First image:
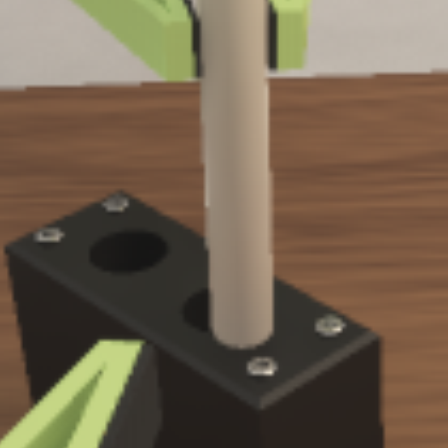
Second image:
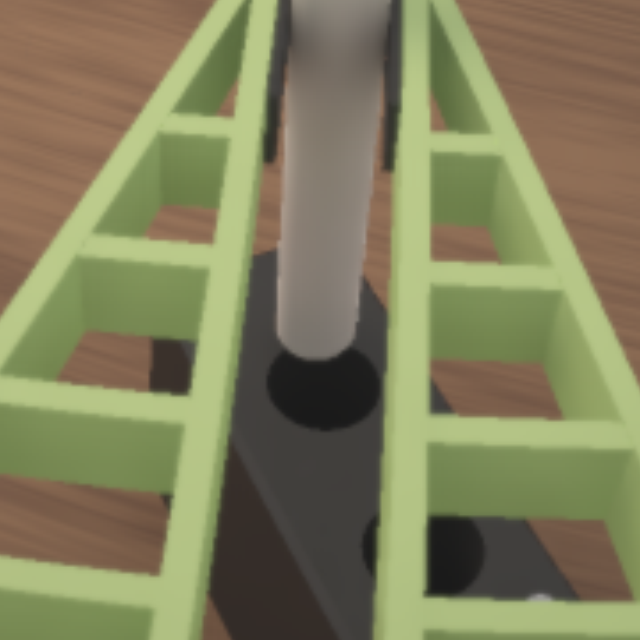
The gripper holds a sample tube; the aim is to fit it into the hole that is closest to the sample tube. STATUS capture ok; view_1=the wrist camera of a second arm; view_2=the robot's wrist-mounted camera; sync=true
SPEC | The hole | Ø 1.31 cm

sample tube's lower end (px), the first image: (243, 331)
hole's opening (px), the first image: (224, 308)
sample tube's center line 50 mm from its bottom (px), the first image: (231, 25)
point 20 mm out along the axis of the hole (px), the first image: (214, 197)
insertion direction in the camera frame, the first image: [0.01, 0.84, 0.54]
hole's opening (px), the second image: (323, 384)
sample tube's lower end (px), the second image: (315, 331)
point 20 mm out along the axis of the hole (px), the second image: (341, 274)
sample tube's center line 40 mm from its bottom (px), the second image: (334, 83)
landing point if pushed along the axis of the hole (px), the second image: (314, 333)
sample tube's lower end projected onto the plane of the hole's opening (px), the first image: (243, 333)
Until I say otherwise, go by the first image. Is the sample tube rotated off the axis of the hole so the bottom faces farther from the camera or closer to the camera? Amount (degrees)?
closer, 0.4°
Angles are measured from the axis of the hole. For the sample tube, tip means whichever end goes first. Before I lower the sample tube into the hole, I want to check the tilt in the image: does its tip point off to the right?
No
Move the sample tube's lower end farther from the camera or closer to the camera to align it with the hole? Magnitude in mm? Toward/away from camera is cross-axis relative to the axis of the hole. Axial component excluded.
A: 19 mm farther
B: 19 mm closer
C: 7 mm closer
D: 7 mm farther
D
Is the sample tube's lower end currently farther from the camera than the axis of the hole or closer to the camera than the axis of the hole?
closer
